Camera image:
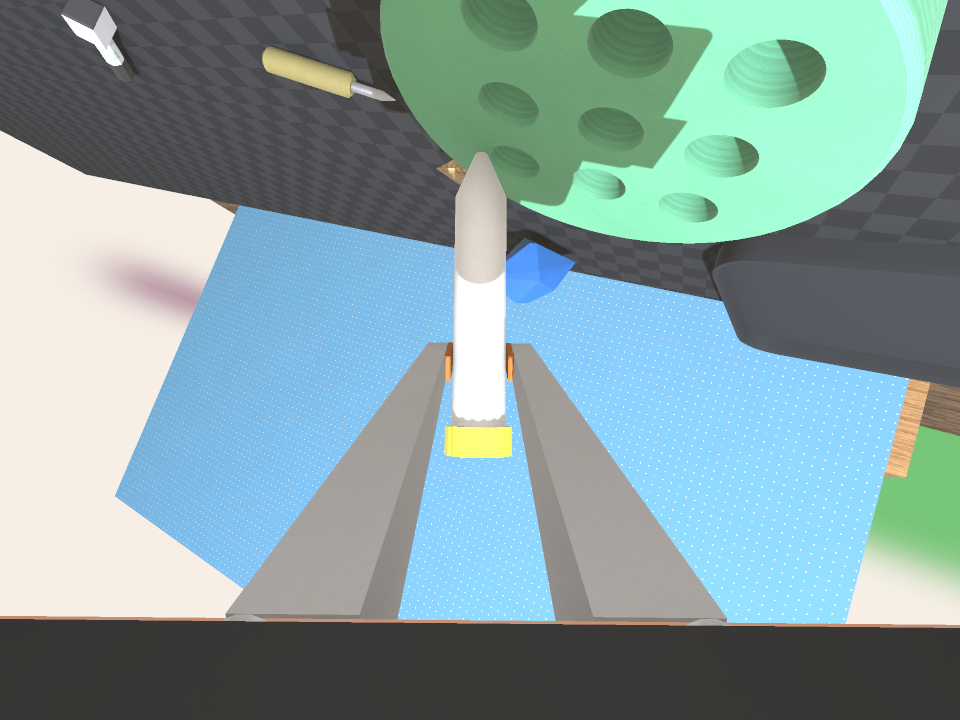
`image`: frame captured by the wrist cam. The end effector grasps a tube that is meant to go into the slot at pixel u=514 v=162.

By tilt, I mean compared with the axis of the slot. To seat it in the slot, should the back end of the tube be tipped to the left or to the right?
left

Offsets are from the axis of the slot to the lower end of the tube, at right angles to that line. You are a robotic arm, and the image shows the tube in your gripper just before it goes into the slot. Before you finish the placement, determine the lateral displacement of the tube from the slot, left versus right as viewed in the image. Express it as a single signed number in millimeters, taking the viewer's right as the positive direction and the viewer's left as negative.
-11.1 mm

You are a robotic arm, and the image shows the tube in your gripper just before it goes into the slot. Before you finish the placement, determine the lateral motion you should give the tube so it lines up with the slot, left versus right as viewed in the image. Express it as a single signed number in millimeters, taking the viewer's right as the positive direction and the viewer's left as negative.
+11.1 mm

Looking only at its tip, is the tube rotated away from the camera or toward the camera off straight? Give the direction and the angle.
Away from the camera, 3°

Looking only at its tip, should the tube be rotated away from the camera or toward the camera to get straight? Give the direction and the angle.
Toward the camera, 3°
